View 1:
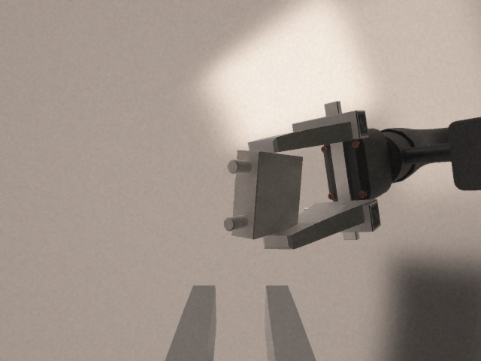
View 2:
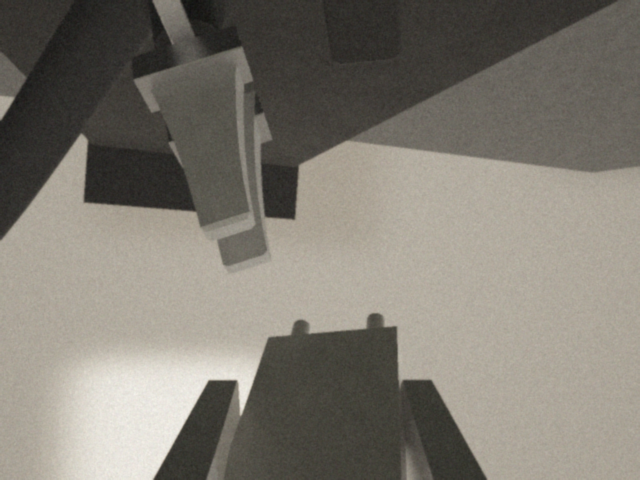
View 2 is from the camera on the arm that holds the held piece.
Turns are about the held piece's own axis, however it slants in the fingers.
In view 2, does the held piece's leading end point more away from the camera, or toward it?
away
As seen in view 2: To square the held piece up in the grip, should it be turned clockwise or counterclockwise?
clockwise
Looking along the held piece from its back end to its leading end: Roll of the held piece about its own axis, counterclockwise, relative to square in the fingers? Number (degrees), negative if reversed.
11
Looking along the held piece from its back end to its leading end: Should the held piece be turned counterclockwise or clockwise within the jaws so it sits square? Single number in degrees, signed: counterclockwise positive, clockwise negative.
-11
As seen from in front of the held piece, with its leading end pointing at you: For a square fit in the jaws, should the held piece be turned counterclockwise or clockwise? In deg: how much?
counterclockwise, 11°
